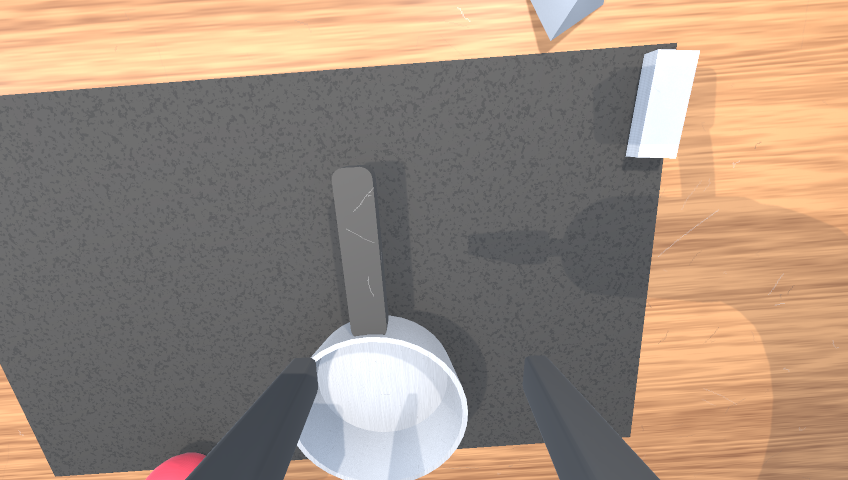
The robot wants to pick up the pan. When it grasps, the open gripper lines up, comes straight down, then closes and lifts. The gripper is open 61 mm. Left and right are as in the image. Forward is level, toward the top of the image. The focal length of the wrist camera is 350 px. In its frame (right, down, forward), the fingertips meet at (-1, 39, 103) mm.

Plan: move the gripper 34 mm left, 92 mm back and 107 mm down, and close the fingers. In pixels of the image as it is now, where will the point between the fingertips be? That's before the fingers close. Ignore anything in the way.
(369, 387)

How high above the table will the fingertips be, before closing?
32 mm

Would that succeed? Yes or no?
No

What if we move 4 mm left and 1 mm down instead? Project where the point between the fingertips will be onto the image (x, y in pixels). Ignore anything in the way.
(408, 371)

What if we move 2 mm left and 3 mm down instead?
(414, 365)

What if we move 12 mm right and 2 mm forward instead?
(462, 368)

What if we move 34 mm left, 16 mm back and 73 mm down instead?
(352, 308)

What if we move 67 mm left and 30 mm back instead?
(210, 455)

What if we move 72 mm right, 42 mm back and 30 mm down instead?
(595, 412)
